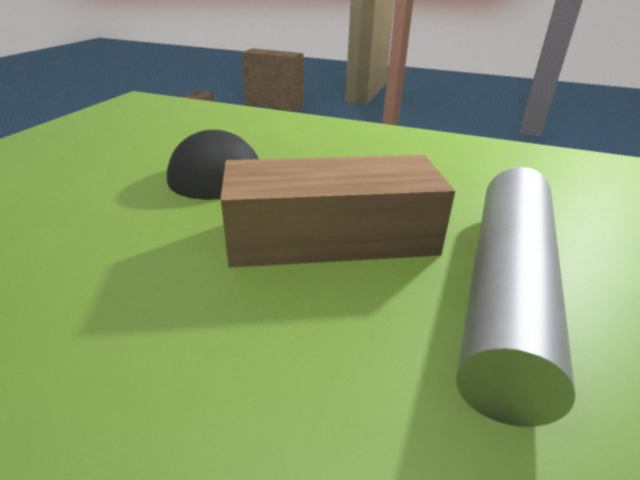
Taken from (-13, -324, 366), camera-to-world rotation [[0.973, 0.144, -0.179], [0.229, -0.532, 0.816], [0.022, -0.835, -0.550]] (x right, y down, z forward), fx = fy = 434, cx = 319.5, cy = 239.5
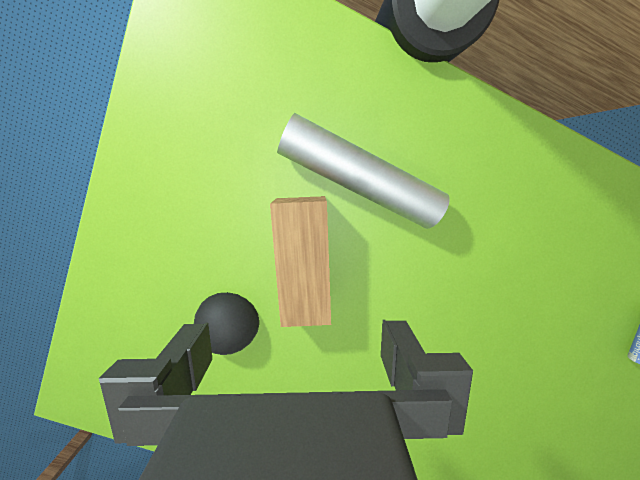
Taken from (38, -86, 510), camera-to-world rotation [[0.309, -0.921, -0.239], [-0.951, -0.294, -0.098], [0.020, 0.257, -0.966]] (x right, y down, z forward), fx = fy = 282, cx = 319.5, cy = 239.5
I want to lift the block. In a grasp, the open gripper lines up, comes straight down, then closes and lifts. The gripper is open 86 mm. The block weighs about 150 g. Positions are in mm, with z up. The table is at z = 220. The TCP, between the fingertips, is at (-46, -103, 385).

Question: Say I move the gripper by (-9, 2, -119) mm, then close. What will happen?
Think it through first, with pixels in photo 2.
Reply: Open fingertips: (252, 270) and (346, 269)
Their height above the table: 46 mm
Way in: clear.
Between the pads: nothing. They close 3 mm short of it.
Answer: The fingers miss it, and close on air.
